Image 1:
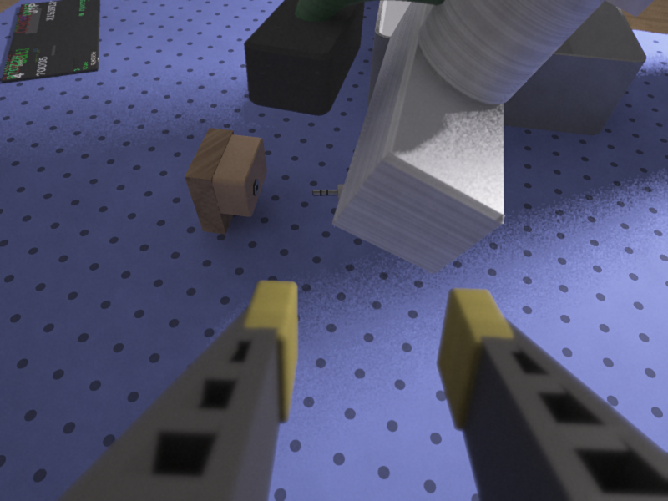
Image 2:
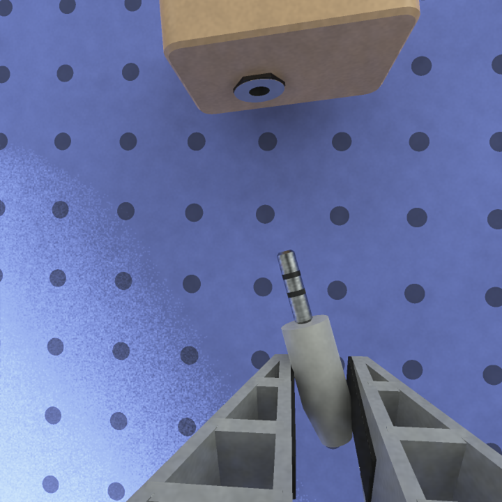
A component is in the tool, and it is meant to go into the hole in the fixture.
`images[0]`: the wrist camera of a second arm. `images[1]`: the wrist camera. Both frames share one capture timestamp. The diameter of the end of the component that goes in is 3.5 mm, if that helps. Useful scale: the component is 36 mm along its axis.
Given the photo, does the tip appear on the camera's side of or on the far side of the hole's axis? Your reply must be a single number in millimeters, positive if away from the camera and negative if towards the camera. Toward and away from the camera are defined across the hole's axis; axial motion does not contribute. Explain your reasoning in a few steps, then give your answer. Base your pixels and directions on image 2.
Image 2: tip at (284, 251), hole at (259, 91)
Image 1: tip at (312, 192), hole at (257, 187)
Let g be the gap along the axis, d the offset away from image 2's camera, and s the offset to the right in image 2
s ≈ 2.1 mm
In image 2 it looks 28.4 mm out along the axis: 0.91 g + 0.41 d - 0.01 s = 28.4
In image 1 it looks -0.9 mm across the axis (down is positive): 0.71 d - 0.7 s = -0.9
Solving: g = 30.9 mm, d = 0.8 mm
Answer: 0.8
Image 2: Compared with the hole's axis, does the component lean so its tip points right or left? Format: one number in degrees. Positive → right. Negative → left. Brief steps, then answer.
Tip at (284, 251)
30 mm back along its center line: (327, 405)
If it were straight, that would be at (298, 408)
The difference has a component of 28.6 px right
At about 5.33 px/mm, that's 28.6 / 5.33 = 5.4 mm
Its back end leans asin(5.4 / 30) = 10° that way, so its tip points left
Answer: -10
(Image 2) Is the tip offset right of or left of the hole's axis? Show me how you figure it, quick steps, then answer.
Tip at (284, 251), hole at (259, 91)
Gap along the axis ≈ 30.9 mm
Pushed straight in, it lands at (270, 91)
Its miss has a component of 11.0 px right
Scale that way ≈ 5.22 px/mm
Offset = 11.0 / 5.22 = 2.1 mm
Answer: right
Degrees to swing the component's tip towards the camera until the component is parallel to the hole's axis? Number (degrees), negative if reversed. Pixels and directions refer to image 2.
1
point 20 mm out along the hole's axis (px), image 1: (292, 192)
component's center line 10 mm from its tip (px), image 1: (330, 192)
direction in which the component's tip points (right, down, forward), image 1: [-1.00, 0.01, -0.04]
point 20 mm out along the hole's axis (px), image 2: (268, 195)
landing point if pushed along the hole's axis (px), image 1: (258, 186)
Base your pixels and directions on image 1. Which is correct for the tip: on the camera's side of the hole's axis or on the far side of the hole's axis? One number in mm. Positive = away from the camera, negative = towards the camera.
2.0
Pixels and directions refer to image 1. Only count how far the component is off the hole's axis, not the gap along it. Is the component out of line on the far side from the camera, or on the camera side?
On the far side from the camera, 2.0 mm.
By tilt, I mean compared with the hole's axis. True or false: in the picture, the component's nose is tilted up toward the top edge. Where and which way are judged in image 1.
False
